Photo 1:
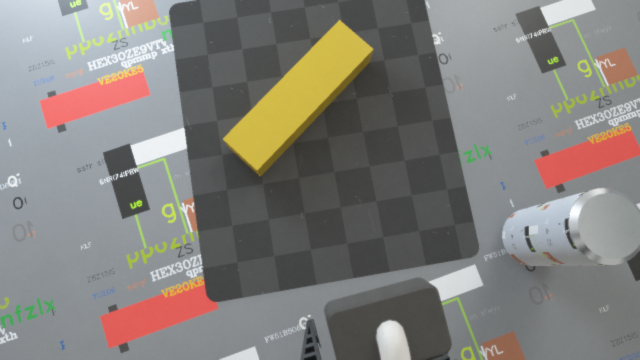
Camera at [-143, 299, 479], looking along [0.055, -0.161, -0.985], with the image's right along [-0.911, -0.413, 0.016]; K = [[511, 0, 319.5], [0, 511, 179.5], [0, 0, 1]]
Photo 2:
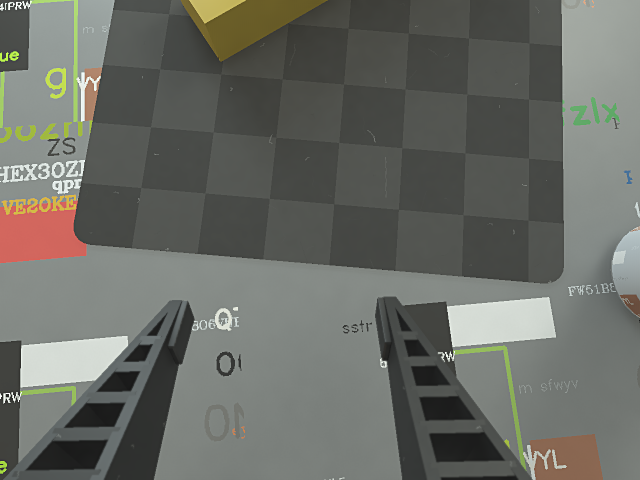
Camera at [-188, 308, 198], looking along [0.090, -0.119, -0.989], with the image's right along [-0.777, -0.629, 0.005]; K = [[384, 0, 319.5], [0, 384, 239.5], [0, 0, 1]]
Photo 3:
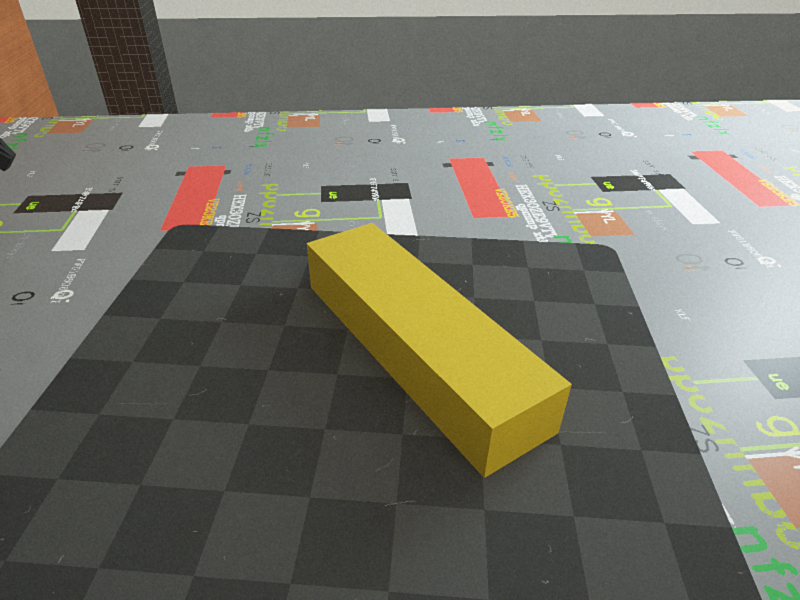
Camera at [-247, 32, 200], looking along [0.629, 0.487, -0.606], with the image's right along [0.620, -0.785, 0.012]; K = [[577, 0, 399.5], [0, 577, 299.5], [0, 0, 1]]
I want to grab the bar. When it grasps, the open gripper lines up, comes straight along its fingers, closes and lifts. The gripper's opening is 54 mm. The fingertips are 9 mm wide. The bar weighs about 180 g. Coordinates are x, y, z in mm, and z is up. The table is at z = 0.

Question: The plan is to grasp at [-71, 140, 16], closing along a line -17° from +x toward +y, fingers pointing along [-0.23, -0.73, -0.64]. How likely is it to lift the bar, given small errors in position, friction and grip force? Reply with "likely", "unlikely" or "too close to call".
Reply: likely
